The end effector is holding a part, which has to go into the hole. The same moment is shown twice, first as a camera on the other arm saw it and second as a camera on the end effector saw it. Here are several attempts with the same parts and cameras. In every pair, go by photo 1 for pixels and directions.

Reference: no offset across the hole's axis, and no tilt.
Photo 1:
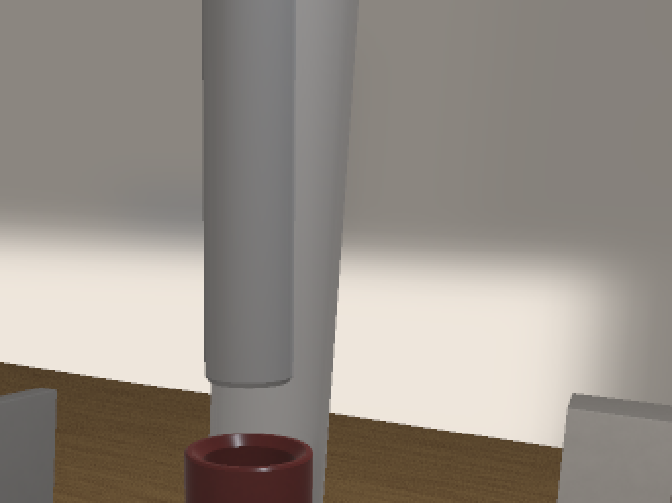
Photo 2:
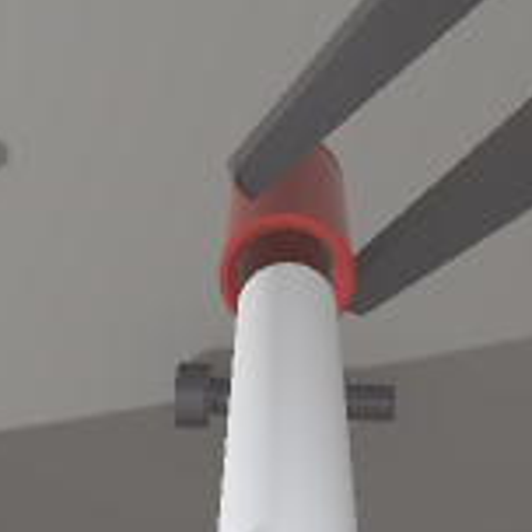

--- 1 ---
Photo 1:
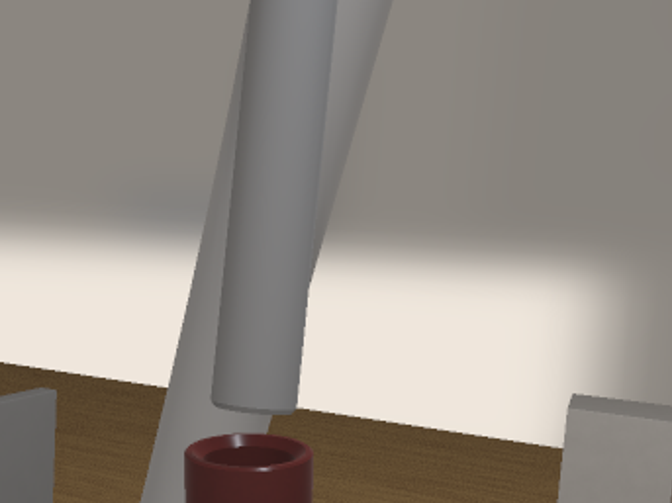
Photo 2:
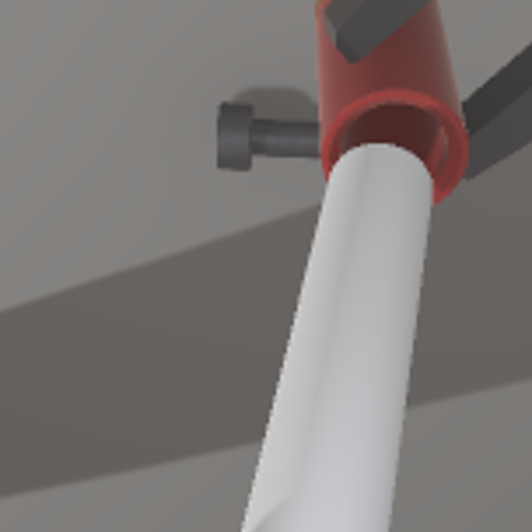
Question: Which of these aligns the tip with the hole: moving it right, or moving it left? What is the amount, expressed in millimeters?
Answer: 0.7 mm left

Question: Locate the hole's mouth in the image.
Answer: [248, 449]

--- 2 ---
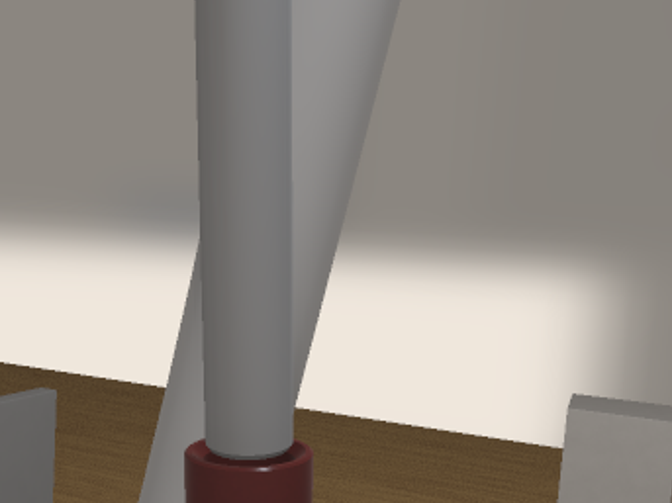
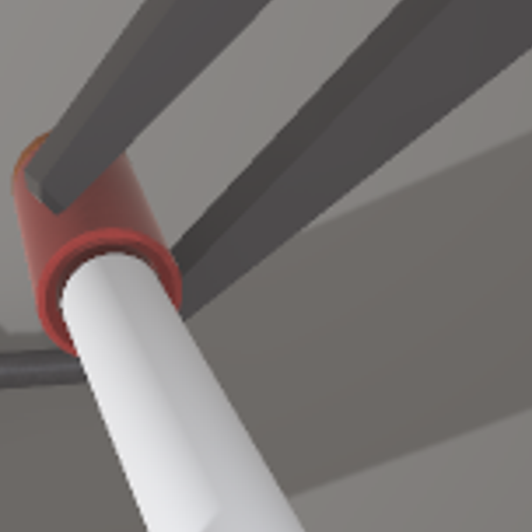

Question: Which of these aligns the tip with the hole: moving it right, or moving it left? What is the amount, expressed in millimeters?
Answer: 0.1 mm left

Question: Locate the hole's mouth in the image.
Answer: [248, 449]

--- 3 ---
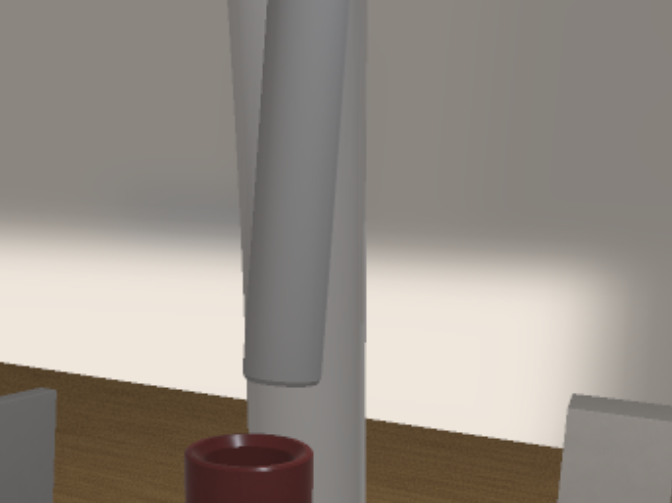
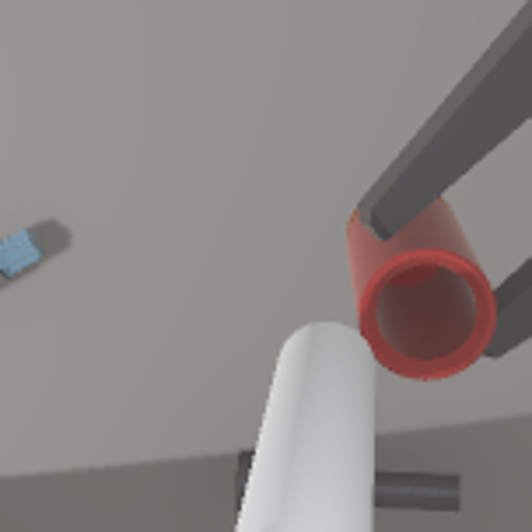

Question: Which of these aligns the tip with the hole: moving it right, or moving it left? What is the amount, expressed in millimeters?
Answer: 5.8 mm left

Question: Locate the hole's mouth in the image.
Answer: [248, 449]

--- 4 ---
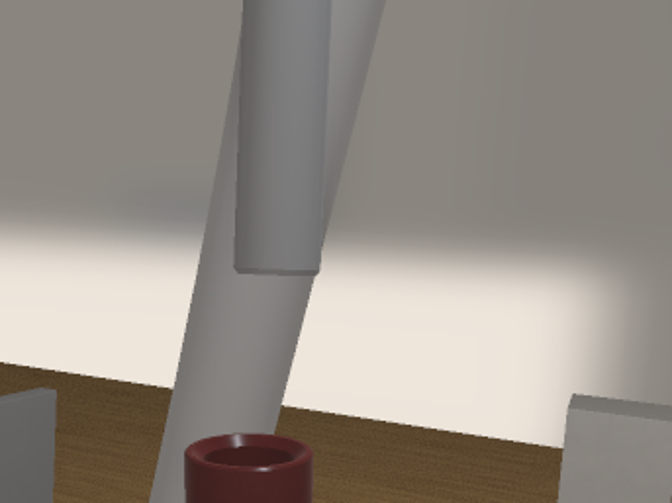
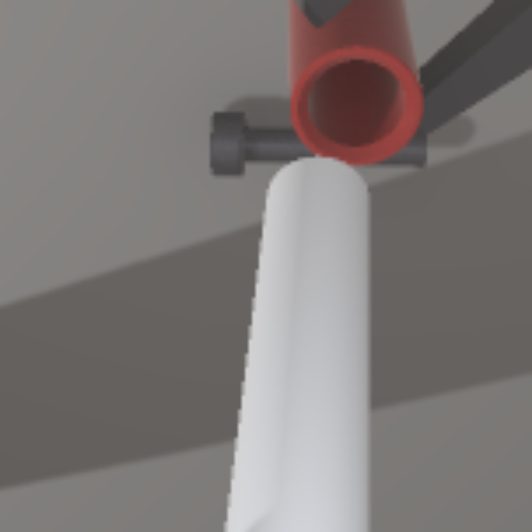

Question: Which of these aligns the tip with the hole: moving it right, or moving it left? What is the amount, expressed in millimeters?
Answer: 4.7 mm left

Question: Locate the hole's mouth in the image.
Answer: [248, 449]

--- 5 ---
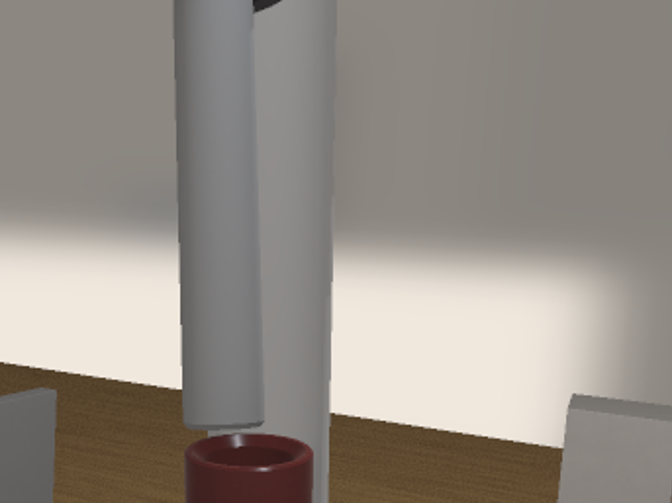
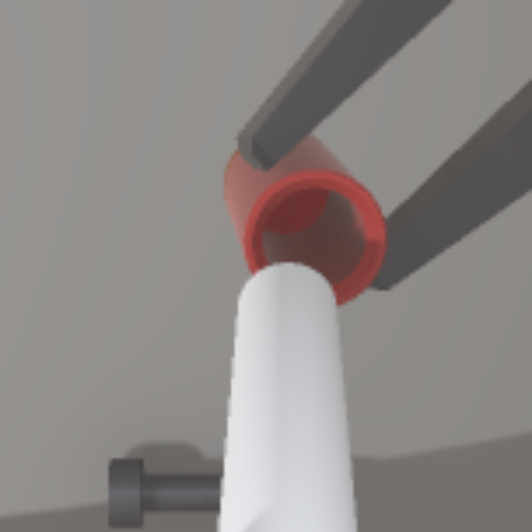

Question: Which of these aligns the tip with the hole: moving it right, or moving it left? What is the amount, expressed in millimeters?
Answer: 4.3 mm right

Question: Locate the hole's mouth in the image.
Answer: [248, 449]
